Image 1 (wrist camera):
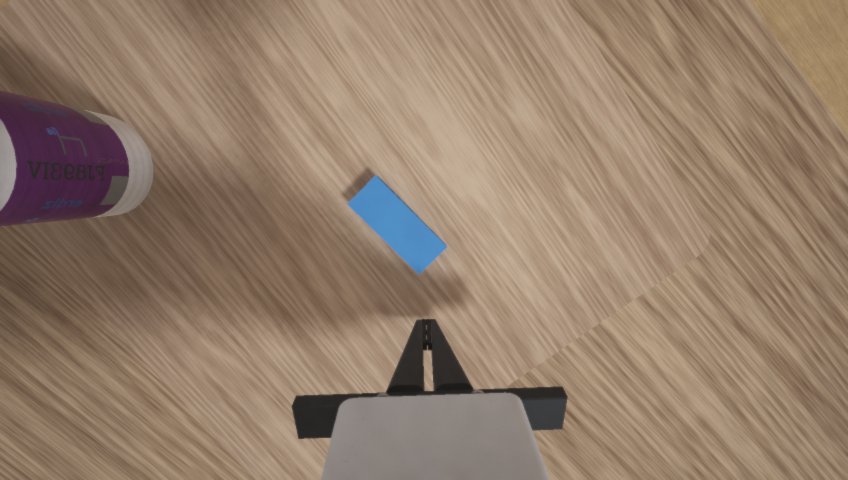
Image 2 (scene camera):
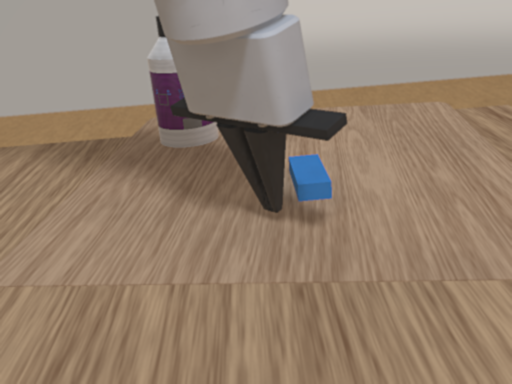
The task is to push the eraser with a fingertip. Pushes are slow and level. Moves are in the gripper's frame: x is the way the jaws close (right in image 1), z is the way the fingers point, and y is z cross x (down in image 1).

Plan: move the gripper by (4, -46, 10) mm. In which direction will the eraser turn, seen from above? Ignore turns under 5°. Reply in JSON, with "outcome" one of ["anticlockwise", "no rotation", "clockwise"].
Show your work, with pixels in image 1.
The push goes from (425, 322) to (431, 235).
In image 1, it goes mostly up.
The center of mass is at (398, 224).
The push's line passes right of the center of mass.
Pushing up, right of the center of mass, turns it counterclockwise.
Answer: {"outcome": "anticlockwise"}
